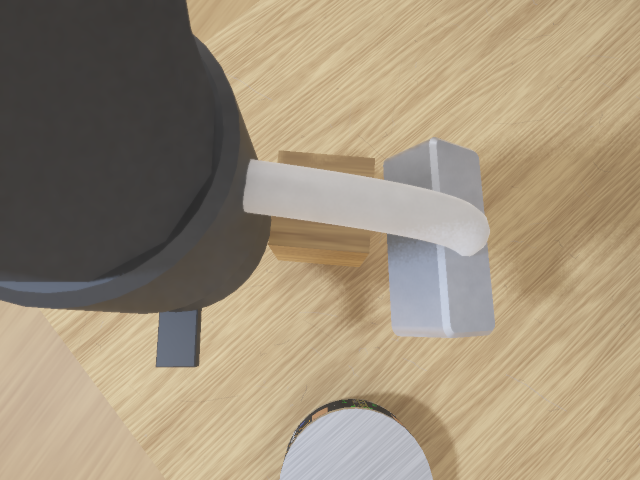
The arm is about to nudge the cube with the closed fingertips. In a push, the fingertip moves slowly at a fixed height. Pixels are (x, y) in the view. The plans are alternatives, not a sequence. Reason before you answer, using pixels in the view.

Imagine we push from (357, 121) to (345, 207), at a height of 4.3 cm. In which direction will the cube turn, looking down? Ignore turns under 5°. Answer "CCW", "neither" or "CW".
Center of mass: (322, 213)
Looking along the push, its line passes 1.4 cm left of the center of mass.
Pushing on the left turns it clockwise.
Answer: CW

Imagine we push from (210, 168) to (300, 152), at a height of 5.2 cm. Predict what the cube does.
Center of mass: (322, 213)
Looking along the push, its line passes 3.3 cm left of the center of mass.
Pushing on the left turns it clockwise.
Answer: It slides, and turns clockwise by about 20° (seen from above).
